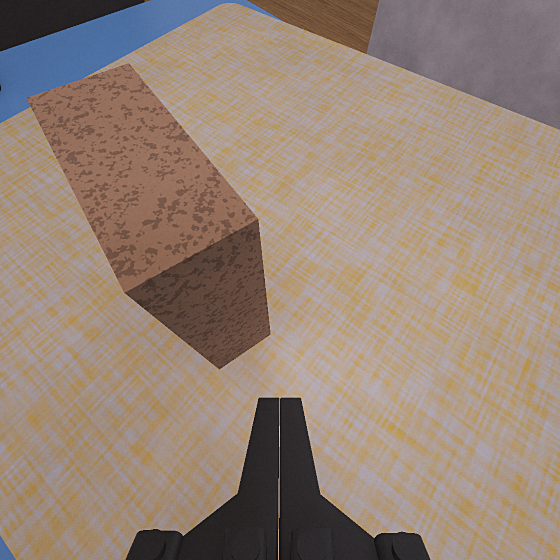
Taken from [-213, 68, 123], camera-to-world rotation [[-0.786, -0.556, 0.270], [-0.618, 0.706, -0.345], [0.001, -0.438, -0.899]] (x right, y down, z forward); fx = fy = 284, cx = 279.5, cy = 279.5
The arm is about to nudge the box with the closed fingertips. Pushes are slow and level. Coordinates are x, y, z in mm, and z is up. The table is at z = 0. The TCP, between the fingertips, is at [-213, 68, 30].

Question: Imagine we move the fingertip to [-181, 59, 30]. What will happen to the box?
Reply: It slides along with almost no turn.

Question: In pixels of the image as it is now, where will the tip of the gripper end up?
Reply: [220, 328]

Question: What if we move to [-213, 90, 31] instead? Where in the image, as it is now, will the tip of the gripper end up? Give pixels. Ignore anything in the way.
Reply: [229, 489]
